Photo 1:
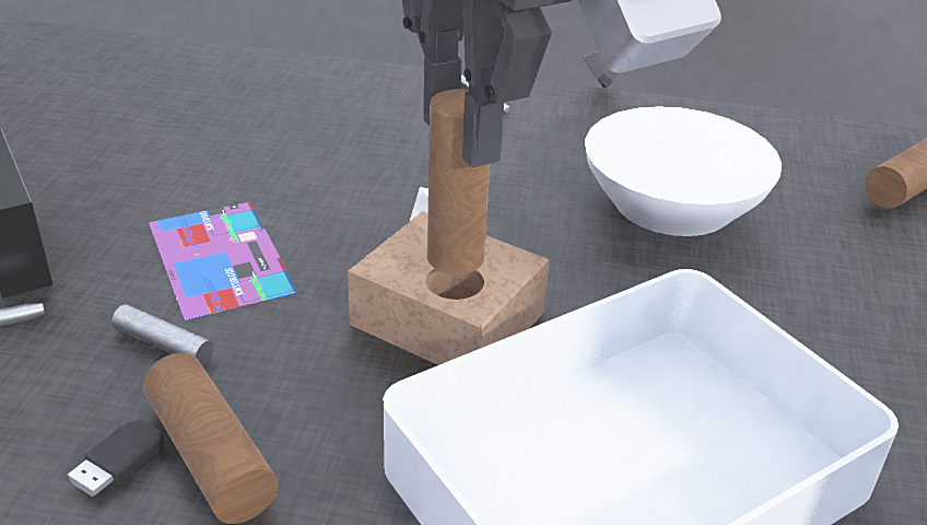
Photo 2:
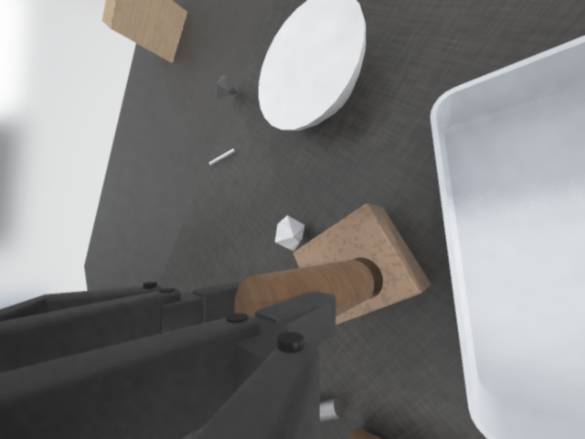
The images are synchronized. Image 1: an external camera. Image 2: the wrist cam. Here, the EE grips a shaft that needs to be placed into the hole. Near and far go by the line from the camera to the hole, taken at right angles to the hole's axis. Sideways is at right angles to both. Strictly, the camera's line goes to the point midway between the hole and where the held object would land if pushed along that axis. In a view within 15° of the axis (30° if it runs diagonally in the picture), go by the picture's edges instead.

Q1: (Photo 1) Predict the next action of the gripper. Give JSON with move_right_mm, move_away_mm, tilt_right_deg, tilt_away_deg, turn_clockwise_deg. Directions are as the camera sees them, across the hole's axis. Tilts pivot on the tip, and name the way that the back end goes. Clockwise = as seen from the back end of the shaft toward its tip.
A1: {"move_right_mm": 0.0, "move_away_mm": -0.1, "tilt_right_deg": 0, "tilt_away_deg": 0, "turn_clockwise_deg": 0}
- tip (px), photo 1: (455, 257)
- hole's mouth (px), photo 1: (454, 281)
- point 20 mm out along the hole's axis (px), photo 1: (456, 243)
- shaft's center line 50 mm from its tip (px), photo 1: (459, 156)
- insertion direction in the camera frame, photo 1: [-0.04, 0.81, 0.58]
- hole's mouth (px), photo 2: (362, 278)
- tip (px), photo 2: (352, 281)
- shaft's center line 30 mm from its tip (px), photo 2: (325, 290)
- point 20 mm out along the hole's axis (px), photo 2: (347, 283)
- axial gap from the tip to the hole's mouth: 12.9 mm
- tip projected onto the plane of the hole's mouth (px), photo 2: (362, 278)
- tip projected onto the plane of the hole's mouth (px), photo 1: (454, 281)
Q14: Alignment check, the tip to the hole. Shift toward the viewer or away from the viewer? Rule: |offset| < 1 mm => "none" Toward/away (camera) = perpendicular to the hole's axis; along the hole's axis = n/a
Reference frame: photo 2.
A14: none
